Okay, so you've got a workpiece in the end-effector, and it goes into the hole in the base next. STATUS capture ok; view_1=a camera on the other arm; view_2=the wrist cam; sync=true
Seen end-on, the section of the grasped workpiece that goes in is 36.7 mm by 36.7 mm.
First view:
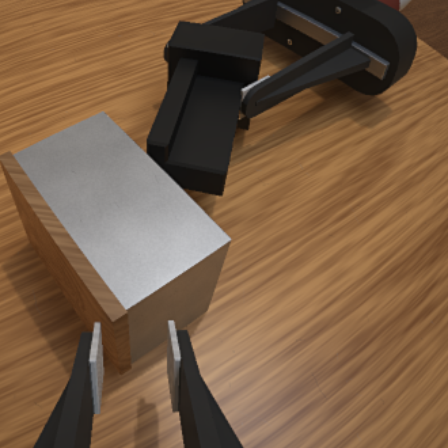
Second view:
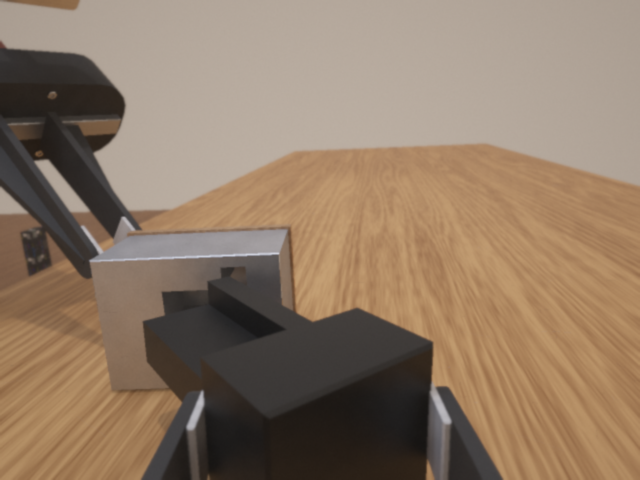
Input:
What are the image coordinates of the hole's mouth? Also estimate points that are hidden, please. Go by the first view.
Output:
(148, 193)
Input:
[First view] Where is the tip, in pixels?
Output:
(184, 178)
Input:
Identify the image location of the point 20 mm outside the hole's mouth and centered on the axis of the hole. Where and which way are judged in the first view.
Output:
(183, 173)
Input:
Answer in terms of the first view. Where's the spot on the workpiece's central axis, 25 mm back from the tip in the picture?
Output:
(195, 142)
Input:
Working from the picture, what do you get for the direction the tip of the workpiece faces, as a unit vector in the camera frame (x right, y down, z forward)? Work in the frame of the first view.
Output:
[-0.28, 0.75, -0.60]
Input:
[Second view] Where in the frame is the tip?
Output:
(189, 327)
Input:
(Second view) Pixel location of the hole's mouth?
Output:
(206, 309)
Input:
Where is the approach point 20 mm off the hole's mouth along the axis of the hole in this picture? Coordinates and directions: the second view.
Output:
(194, 328)
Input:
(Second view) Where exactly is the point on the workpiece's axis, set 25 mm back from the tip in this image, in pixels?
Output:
(216, 350)
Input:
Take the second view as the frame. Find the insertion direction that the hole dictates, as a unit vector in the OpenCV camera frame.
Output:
[0.02, -0.25, 0.97]
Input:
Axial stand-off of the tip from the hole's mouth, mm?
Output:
18.9 mm
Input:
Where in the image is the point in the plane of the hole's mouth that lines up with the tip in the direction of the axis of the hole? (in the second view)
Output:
(201, 309)
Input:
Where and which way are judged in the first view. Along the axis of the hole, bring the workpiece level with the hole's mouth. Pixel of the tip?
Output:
(151, 197)
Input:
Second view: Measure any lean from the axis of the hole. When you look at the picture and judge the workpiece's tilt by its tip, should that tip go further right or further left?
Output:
The tip should go further right.
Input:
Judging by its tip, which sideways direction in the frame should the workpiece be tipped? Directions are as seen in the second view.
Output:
Right
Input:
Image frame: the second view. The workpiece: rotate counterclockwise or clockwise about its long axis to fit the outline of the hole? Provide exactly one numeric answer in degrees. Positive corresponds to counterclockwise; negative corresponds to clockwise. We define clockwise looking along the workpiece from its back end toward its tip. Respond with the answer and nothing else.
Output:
2
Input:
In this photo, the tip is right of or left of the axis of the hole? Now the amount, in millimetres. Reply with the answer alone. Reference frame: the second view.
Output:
Left, 2.4 mm
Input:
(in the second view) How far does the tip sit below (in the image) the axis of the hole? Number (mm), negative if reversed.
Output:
0.3
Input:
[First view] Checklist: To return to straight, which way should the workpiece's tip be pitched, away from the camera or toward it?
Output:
The tip should be pitched 24° away from the camera.
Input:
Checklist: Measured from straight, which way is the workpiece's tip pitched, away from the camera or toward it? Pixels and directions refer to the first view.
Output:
The tip is pitched 24° toward the camera.
